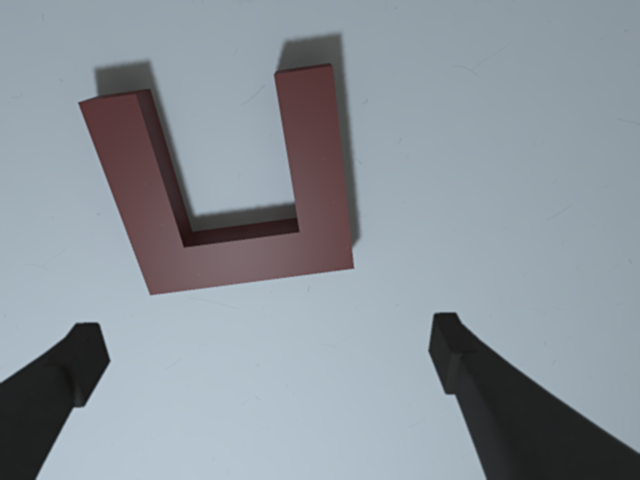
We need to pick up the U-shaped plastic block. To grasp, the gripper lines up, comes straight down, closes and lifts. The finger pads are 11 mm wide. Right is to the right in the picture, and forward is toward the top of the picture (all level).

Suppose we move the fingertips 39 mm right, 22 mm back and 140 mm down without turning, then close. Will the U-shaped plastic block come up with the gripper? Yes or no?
Yes

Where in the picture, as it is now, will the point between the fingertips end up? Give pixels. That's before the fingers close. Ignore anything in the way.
(354, 208)

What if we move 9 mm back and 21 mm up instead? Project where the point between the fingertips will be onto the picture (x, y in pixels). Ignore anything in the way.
(266, 426)

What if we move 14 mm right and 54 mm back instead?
(322, 469)

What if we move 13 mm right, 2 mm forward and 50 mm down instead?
(313, 243)

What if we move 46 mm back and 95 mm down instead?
(287, 287)
